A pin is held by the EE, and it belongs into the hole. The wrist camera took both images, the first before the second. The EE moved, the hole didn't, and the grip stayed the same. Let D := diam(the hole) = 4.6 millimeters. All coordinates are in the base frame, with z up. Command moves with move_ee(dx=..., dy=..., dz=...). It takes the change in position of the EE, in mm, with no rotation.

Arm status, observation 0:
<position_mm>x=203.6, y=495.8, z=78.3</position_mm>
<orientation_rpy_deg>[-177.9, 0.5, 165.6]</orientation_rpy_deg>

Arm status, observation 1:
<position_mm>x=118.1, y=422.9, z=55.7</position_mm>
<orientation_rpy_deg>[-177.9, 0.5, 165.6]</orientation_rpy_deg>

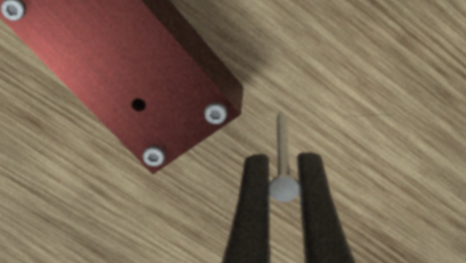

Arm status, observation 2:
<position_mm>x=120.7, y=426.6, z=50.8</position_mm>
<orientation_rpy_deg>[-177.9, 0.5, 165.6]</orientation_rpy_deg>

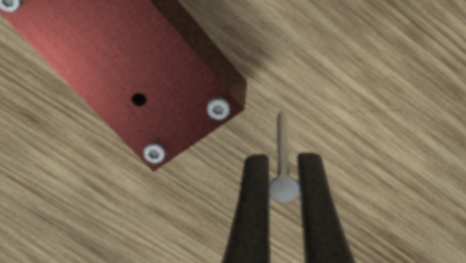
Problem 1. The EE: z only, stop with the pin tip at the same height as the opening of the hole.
move_ee(dx=0.0, dy=0.0, dz=-5.0)
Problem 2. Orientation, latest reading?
[-177.9, 0.5, 165.6]
